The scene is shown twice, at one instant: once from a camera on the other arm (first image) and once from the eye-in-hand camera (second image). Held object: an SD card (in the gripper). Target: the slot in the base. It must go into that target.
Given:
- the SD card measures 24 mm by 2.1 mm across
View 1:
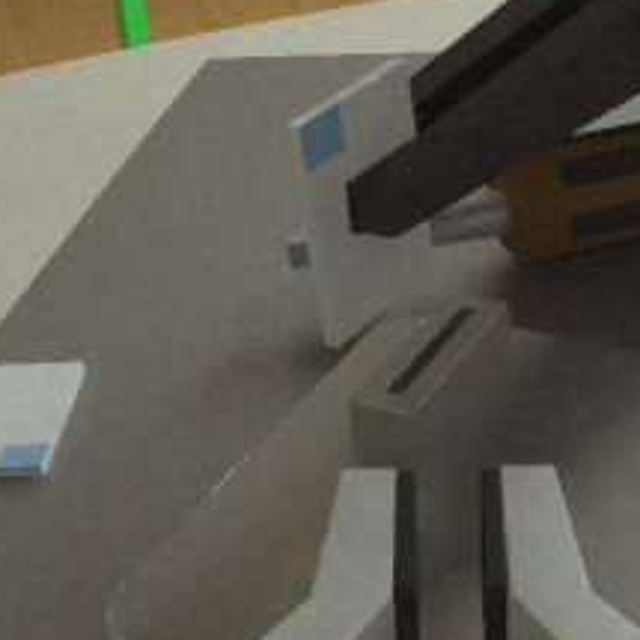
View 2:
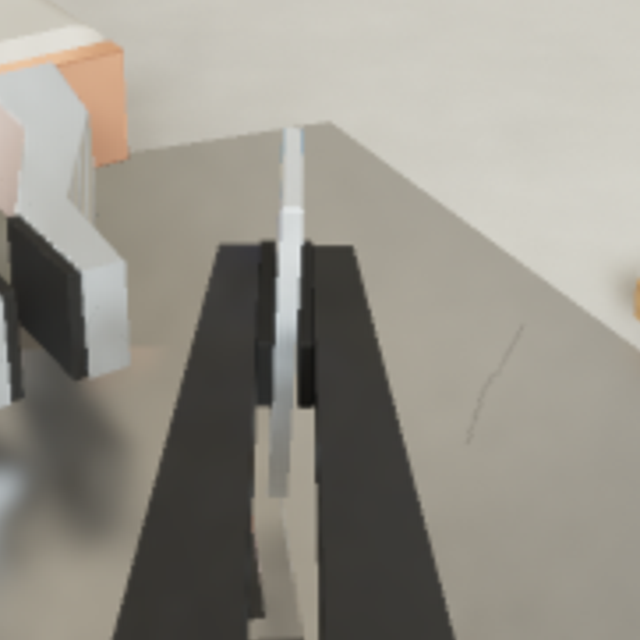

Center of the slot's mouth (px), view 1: (431,347)
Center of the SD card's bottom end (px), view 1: (381,305)
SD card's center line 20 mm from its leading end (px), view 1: (361,174)
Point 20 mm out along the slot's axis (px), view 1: (422,224)
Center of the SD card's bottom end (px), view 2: (278,440)
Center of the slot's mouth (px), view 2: (244,548)
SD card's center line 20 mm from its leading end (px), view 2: (286,272)
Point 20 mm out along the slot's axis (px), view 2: (243,383)
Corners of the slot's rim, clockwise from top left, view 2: (226,486), (247,485), (265,617), (241,618)
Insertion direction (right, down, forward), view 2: [0.01, 0.95, 0.32]
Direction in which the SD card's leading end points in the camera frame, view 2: [-0.03, 0.96, 0.29]
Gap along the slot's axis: 10 mm
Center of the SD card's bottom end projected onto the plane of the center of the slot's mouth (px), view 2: (278,516)
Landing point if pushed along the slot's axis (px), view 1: (387,363)
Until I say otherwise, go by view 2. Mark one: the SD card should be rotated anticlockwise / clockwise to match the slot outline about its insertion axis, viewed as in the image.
anticlockwise
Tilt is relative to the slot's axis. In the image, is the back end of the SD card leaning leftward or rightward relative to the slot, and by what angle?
Rightward, 3°
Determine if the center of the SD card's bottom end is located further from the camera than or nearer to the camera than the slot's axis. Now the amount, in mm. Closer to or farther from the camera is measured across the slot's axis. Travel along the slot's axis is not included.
Further, 6 mm
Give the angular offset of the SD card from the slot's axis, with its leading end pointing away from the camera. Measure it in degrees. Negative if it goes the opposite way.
-1
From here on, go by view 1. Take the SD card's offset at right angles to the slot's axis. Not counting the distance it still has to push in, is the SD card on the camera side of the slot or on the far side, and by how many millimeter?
On the camera side, 3 mm.
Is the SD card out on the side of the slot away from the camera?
No
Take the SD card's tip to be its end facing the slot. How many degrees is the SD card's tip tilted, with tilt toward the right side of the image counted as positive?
3°
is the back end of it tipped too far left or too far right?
left
